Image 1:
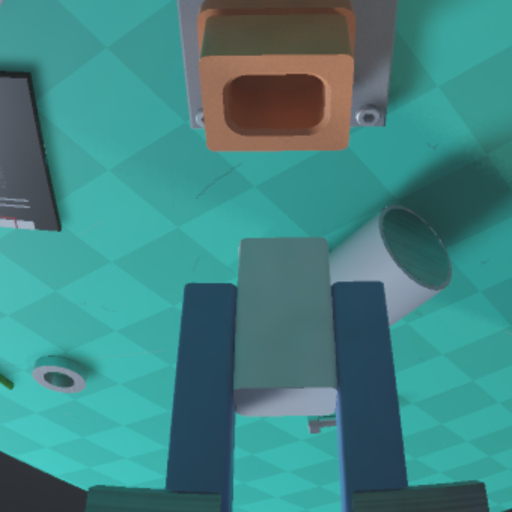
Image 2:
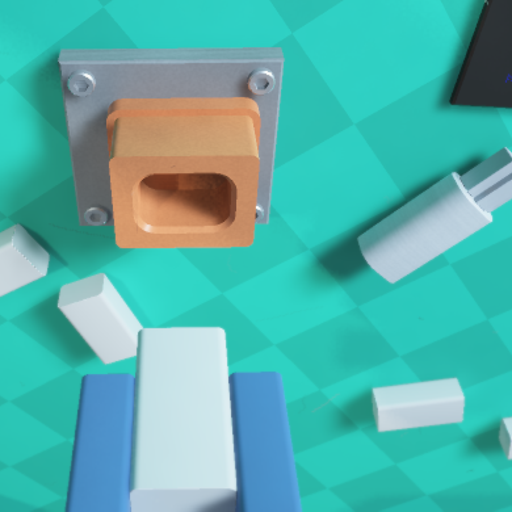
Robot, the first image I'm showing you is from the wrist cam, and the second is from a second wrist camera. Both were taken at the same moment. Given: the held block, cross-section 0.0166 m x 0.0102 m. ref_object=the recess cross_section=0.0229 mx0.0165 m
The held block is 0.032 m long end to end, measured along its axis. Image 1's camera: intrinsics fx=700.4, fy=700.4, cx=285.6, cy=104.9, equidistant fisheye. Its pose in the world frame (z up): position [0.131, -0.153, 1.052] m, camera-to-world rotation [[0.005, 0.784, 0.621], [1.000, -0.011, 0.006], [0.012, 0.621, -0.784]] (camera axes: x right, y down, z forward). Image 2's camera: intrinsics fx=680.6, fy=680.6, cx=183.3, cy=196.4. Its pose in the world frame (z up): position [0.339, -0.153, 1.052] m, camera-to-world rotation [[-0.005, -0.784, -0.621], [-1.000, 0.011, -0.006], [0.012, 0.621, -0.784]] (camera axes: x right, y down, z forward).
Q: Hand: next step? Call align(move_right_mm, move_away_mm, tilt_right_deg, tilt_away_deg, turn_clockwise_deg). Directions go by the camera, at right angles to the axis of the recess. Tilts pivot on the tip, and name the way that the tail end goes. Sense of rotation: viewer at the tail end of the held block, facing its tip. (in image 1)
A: align(-1.2, -1.0, 0, 0, 0)
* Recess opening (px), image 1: (277, 105)
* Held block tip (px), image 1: (283, 254)
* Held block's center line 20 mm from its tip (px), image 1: (284, 342)
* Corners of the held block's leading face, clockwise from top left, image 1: (238, 237), (328, 236), (326, 270), (241, 271)
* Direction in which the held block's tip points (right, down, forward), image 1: [-0.01, -0.62, 0.78]
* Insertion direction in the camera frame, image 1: [-0.01, -0.62, 0.78]
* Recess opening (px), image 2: (184, 204)
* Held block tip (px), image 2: (181, 344)
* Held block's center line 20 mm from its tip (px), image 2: (182, 437)
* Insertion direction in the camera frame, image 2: [-0.01, -0.62, 0.78]
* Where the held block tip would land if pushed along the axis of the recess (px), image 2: (179, 201)
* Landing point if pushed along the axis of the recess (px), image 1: (282, 108)
